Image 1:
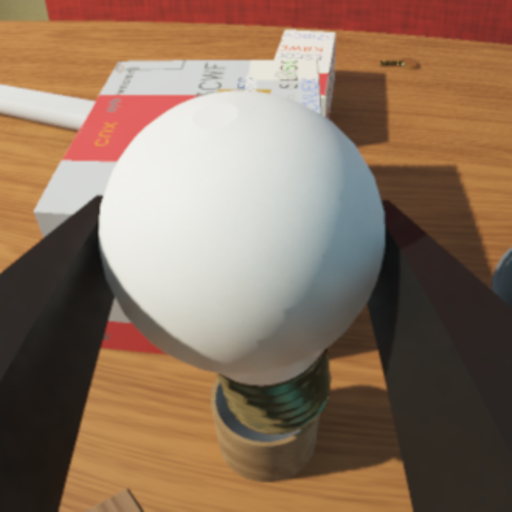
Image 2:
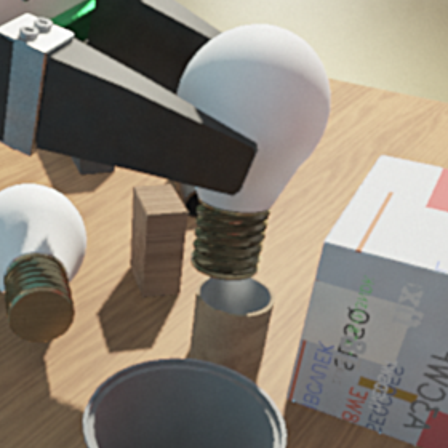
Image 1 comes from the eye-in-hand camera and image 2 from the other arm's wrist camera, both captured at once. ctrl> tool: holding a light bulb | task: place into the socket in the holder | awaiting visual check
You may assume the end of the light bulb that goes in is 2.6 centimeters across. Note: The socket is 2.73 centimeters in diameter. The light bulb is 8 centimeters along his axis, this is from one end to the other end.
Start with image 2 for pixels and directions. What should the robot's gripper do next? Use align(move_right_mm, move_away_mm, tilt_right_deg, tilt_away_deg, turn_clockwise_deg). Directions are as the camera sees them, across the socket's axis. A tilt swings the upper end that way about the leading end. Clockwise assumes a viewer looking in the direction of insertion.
align(5.6, 2.0, -2, -7, 0)
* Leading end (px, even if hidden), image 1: (279, 390)
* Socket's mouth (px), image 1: (266, 397)
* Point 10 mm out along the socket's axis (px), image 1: (265, 379)
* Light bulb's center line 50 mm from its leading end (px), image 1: (247, 256)
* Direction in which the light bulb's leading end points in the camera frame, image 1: [0.17, 0.83, 0.54]
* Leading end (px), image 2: (223, 266)
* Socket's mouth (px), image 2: (235, 293)
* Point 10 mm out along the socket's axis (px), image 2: (238, 270)
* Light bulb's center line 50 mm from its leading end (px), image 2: (248, 127)
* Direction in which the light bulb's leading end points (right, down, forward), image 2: [-0.07, 0.84, 0.54]
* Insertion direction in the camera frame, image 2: [-0.02, 0.78, 0.62]
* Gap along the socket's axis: 12 mm
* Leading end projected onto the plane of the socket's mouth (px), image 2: (220, 294)
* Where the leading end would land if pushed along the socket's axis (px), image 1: (278, 412)
